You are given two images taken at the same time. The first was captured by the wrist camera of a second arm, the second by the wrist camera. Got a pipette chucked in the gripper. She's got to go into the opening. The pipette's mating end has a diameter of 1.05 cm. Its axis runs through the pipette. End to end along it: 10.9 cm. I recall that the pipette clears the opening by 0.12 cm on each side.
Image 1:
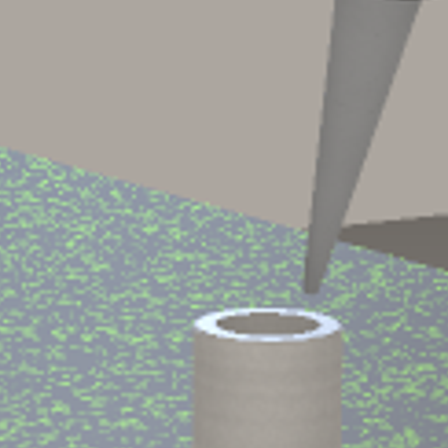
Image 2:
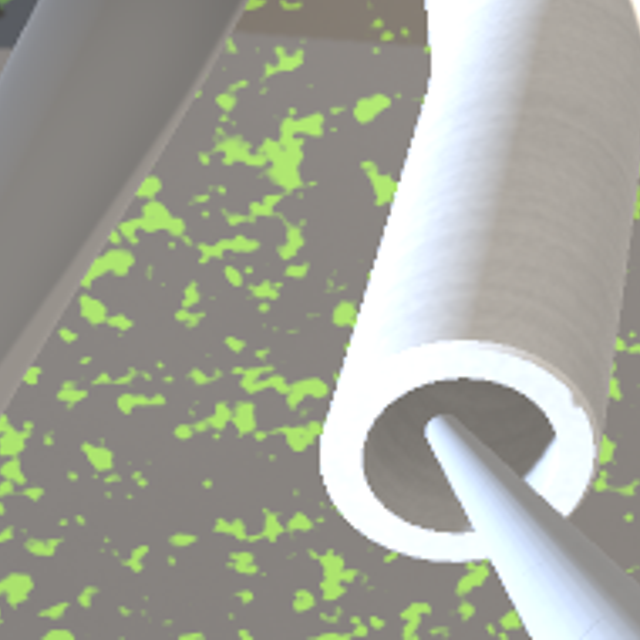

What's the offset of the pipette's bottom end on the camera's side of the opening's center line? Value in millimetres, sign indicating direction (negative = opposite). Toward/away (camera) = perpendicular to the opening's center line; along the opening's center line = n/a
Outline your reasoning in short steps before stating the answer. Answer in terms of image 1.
Image 1: tip at (310, 289), opening at (267, 324)
Image 2: tip at (441, 428), opening at (461, 456)
Let g be the gap along the axis, d the offset away from image 1's camera, and s the offset to the right in image 1
s ≈ 5.2 mm
In image 1 it looks 4.4 mm out along the axis: 0.97 g + 0.22 d = 4.4
In image 2 it looks -1.7 mm across the axis (right is positive): -1.0 d = -1.7
Solving: g = 4.2 mm, d = 1.7 mm
Final answer: -1.7

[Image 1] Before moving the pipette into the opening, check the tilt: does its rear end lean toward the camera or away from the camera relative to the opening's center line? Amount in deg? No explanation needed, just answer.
Toward, 26°

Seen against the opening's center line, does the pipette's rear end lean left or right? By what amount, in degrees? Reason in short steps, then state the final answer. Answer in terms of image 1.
Tip at (310, 289)
30 mm back along its center line: (356, 89)
If it were straight, that would be at (314, 47)
The difference has a component of 40.6 px right
At about 8.42 px/mm, that's 40.6 / 8.42 = 4.8 mm
Its rear end leans asin(4.8 / 30) = 9° that way, so its tip points left
Final answer: Right, 9°
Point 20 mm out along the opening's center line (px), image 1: (270, 163)
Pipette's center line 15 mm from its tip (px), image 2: (526, 537)
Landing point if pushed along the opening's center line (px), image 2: (449, 391)
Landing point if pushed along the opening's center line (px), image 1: (309, 321)

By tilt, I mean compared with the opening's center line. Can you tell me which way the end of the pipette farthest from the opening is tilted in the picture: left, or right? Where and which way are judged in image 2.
Right

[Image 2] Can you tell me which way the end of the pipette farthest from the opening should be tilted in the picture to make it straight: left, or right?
Left
